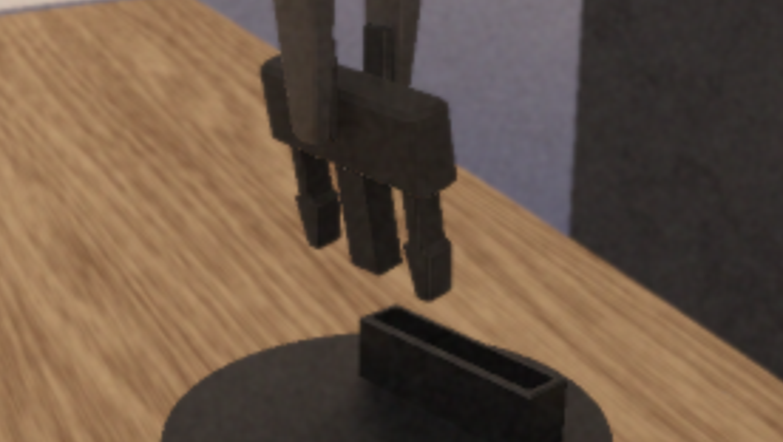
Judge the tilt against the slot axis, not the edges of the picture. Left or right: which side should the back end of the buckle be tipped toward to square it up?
Right

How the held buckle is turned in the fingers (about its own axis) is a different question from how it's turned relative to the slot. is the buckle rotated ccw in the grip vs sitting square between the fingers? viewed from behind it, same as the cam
no

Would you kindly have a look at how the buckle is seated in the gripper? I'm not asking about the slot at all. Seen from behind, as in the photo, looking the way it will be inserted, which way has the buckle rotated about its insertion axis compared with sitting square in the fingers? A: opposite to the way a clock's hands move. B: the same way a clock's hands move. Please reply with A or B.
B

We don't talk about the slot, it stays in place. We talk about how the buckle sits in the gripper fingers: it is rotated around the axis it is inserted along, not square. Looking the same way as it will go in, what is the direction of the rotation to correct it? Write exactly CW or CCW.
CCW

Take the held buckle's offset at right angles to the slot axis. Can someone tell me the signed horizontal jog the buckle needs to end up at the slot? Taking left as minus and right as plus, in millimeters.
+13.6 mm

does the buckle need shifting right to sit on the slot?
yes

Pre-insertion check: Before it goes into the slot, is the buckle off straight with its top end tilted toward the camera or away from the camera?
Its top end is tilted 8° toward the camera.

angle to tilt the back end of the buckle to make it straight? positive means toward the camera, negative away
-8°

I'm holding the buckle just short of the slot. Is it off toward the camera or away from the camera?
It's off away from the camera.
